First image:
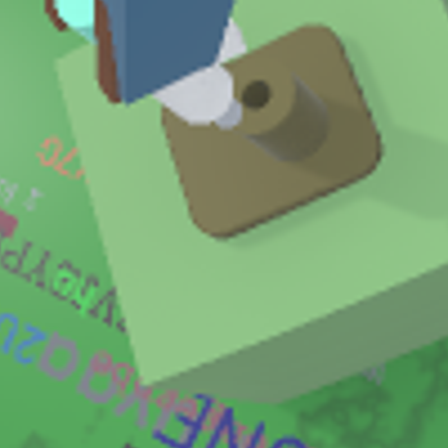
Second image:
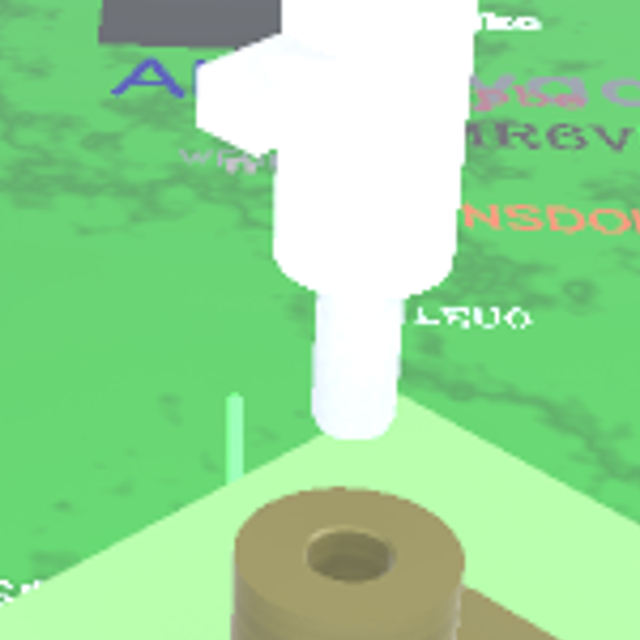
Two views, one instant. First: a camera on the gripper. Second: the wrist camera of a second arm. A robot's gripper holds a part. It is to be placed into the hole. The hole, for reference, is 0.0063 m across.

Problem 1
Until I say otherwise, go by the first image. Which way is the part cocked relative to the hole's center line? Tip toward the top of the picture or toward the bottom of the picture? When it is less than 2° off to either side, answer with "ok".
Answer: ok
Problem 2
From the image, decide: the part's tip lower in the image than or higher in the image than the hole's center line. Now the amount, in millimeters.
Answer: 6.0 mm lower
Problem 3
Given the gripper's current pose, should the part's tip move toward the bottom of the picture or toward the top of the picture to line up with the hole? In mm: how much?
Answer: 6.0 mm up
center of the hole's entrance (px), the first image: [256, 94]
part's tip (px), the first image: [229, 114]
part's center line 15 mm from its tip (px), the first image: [200, 91]
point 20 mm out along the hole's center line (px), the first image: [218, 63]
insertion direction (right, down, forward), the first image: [0.45, 0.37, 0.81]
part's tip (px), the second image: [352, 419]
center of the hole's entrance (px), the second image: [349, 553]
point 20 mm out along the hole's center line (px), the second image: [367, 312]
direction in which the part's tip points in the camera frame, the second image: [-0.05, 0.74, 0.67]
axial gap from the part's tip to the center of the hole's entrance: 7.1 mm
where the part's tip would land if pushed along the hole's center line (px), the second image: [346, 499]
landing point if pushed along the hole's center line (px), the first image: [242, 124]
